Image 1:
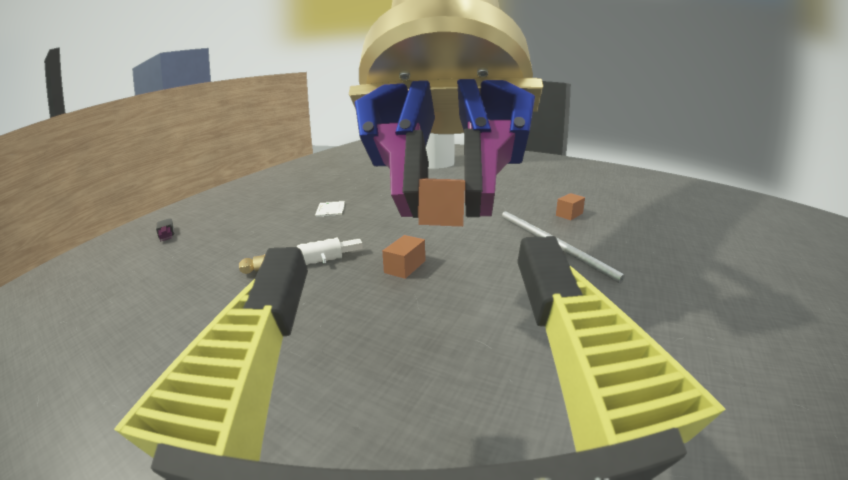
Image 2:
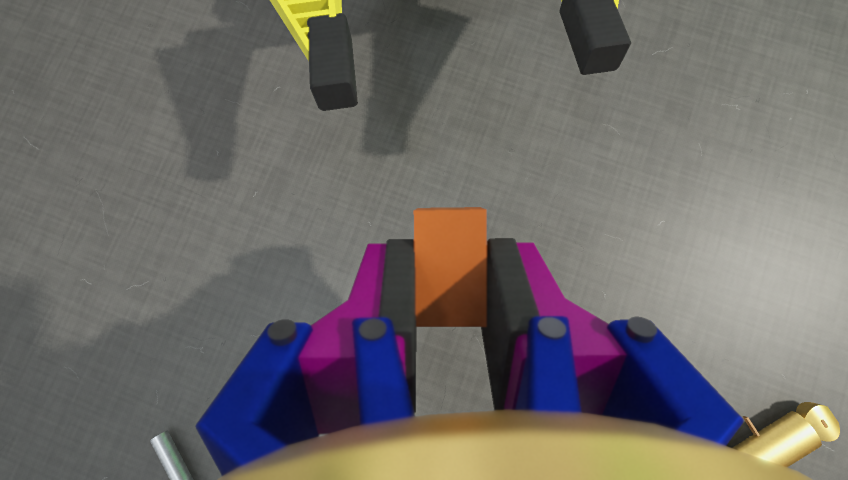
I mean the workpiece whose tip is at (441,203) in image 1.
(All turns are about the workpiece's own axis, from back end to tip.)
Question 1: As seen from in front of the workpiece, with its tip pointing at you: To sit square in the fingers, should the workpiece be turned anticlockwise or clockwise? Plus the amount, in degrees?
Anticlockwise, 3 deg
